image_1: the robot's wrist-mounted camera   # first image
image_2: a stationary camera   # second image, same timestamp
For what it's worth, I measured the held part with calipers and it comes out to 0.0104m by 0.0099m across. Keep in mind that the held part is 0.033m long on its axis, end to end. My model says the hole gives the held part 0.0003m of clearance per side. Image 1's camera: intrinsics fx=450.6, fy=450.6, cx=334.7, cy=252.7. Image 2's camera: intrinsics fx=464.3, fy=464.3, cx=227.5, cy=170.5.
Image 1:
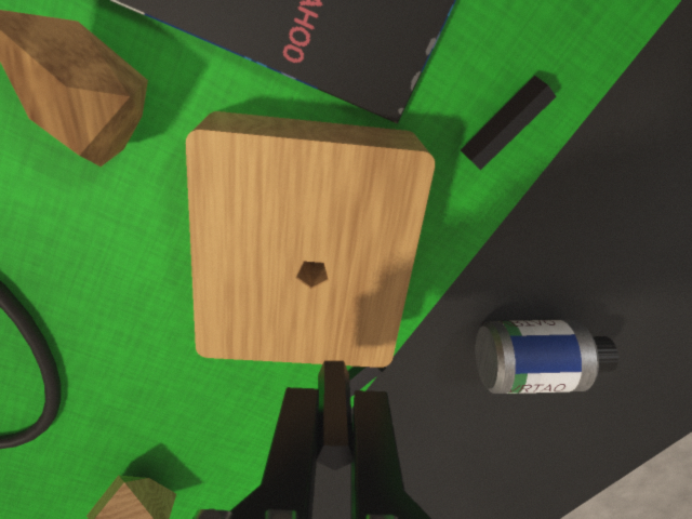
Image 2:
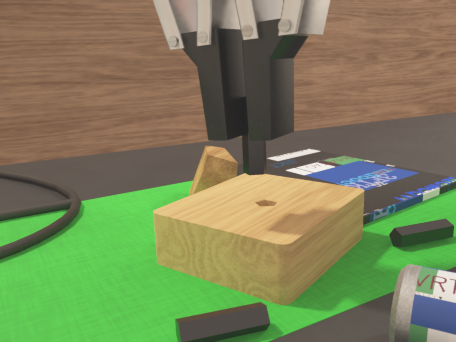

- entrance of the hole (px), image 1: (312, 274)
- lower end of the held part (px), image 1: (333, 370)
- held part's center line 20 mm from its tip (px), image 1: (334, 418)
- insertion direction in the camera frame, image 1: [-0.04, -0.48, 0.88]
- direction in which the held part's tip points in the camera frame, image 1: [-0.02, -0.46, 0.89]
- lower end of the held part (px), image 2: (255, 172)
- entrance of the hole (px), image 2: (266, 202)
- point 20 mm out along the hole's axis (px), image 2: (265, 164)
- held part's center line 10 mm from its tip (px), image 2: (254, 150)
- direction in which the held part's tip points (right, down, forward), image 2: [0.05, 0.97, 0.23]
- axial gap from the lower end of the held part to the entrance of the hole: 22.4 mm
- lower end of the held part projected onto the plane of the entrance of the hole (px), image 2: (256, 220)
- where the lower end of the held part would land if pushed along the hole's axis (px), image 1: (331, 328)
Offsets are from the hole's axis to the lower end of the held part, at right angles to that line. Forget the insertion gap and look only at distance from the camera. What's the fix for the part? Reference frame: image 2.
Move it away from the camera.
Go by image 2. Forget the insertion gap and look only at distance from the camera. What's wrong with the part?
Too close to the camera.
